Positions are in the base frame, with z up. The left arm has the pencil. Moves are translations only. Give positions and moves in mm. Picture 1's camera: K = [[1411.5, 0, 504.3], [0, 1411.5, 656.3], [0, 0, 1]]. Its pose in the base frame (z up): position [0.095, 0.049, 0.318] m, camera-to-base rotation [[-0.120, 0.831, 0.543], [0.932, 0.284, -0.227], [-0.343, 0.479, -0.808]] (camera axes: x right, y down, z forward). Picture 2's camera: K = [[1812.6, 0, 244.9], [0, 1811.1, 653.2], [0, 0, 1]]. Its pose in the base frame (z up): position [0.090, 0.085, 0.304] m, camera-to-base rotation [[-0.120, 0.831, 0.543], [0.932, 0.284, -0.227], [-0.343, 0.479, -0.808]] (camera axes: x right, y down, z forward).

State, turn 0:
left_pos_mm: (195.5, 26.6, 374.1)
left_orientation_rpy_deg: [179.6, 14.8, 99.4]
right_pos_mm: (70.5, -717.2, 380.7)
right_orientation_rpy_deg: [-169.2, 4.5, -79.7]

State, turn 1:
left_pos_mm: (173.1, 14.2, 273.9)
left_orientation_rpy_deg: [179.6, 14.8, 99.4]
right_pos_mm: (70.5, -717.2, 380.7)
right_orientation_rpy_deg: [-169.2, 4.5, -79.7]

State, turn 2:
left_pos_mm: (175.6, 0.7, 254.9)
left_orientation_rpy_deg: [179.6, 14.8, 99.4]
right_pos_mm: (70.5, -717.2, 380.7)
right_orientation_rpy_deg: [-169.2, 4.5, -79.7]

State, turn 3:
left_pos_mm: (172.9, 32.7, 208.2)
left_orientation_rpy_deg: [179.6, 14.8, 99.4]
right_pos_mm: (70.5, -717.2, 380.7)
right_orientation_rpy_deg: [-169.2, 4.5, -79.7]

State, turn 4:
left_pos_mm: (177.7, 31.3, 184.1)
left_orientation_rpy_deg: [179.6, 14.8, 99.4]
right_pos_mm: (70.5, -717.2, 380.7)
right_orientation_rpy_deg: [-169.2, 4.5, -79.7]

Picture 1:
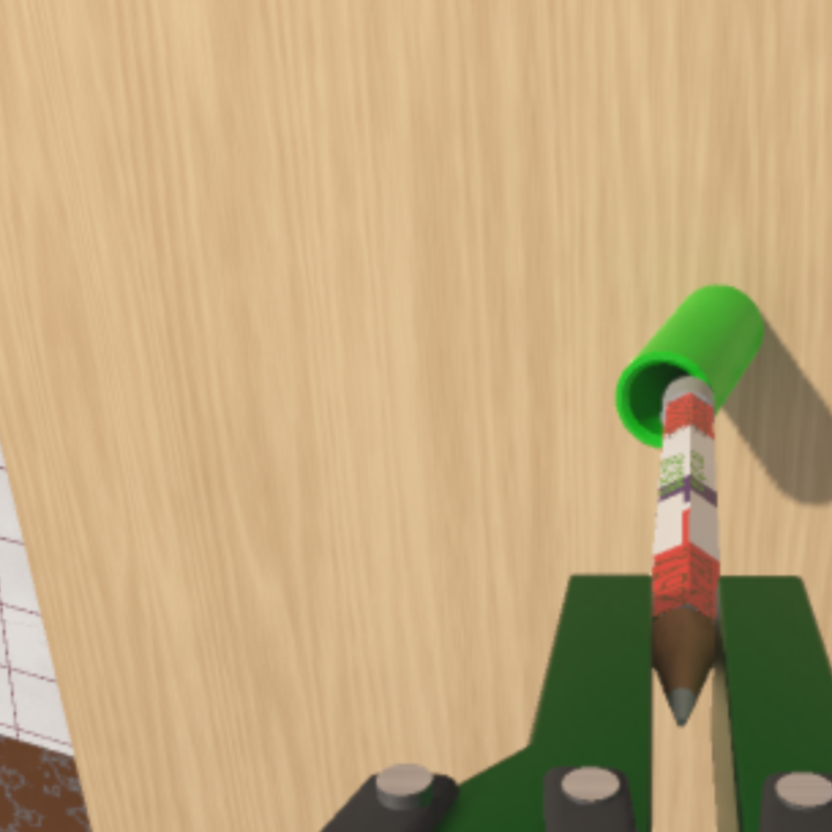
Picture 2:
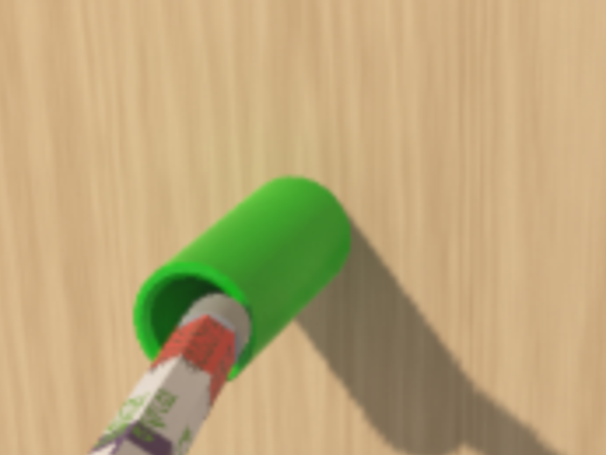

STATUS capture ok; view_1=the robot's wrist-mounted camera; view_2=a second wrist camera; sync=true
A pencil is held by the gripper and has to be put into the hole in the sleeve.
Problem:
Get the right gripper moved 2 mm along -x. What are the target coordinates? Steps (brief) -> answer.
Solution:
Now at (70.5, -717.2, 380.7)
Move by (-2.0, 0.0, 0.0)
x: 70.5 - 2.0 = 68.5
y: -717.2 + 0.0 = -717.2
z: 380.7 + 0.0 = 380.7
Answer: (68.5, -717.2, 380.7)
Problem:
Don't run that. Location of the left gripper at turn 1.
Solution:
(173.1, 14.2, 273.9)
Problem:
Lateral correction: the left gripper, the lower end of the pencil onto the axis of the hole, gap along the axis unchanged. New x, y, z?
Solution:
(180.8, 25.9, 184.1)
